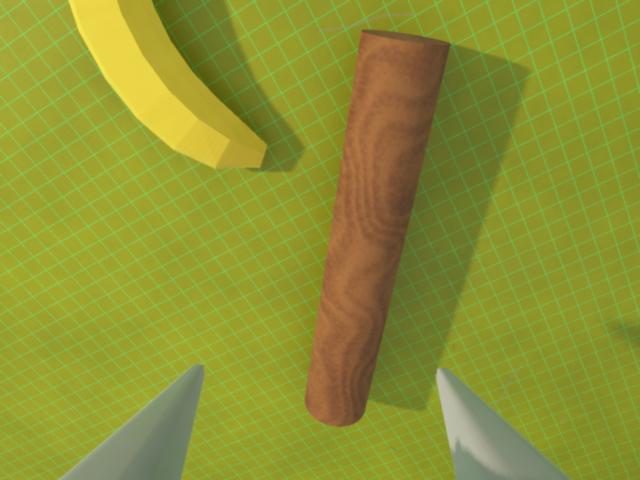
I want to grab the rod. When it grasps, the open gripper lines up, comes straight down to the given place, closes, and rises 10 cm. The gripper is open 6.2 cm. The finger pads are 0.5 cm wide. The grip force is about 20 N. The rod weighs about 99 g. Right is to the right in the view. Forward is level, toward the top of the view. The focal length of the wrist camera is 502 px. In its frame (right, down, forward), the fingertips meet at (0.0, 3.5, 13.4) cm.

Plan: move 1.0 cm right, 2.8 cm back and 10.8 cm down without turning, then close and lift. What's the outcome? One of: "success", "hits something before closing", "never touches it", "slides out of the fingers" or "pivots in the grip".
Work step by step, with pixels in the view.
Open fingertips: (279, 258) and (407, 260)
Their height above the table: 0.8 cm
Way in: clear.
The fingers overlap it by 2.6 cm from their tips.
Width at the pads: 3.4 cm
Once gripped, the pads press on it about 5° from head-on.
Weight: about 99 g
Center of mass: (363, 253), 0.8 cm horizontally from the middle of where it's gripped
The pads can hold that.
Answer: success

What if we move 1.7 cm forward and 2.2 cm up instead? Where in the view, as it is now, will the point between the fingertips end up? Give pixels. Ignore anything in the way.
(319, 381)

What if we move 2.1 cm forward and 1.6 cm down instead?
(320, 272)

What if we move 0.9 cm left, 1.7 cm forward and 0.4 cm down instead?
(286, 307)

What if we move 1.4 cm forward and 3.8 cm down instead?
(321, 257)

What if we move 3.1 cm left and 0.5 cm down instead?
(206, 357)

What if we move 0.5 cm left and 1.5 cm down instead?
(304, 335)

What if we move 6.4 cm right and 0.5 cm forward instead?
(567, 357)

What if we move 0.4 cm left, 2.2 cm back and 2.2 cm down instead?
(307, 376)
